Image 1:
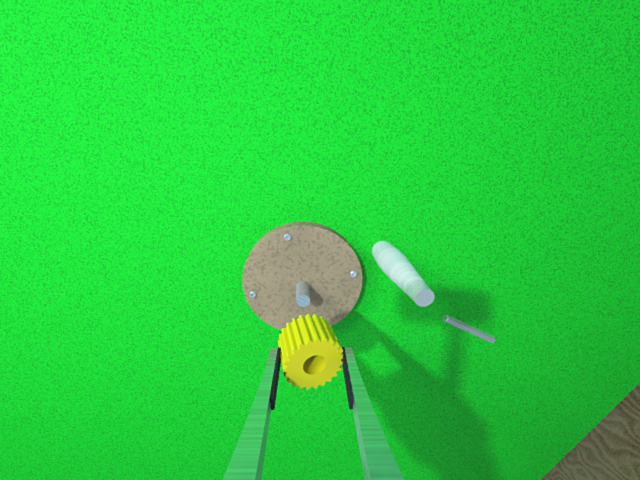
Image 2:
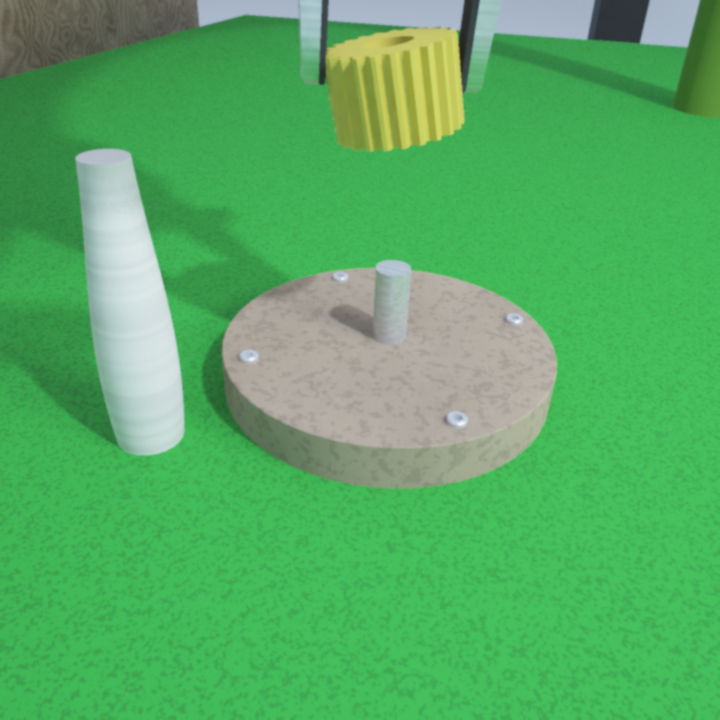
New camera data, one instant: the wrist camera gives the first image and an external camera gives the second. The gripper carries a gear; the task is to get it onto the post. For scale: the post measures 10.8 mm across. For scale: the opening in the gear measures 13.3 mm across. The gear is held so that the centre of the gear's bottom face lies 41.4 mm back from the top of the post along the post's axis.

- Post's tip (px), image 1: (303, 300)
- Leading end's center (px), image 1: (305, 337)
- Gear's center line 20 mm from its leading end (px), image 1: (313, 361)
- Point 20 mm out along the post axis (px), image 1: (303, 316)
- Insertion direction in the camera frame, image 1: [-0.04, -0.32, 0.95]
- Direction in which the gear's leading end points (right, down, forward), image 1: [-0.23, -0.32, 0.92]
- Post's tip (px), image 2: (393, 267)
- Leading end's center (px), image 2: (399, 129)
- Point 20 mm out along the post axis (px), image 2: (397, 205)
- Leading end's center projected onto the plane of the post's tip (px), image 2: (391, 267)
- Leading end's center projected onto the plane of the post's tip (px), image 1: (303, 301)
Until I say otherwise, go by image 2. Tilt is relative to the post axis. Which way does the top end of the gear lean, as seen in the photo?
Left
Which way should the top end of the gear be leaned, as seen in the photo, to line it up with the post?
Right
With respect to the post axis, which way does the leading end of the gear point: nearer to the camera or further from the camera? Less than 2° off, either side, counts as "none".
none
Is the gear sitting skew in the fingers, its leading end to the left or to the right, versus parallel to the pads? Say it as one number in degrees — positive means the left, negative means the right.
-13.5
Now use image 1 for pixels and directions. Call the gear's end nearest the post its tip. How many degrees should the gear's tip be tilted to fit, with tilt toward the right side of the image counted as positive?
11.1°
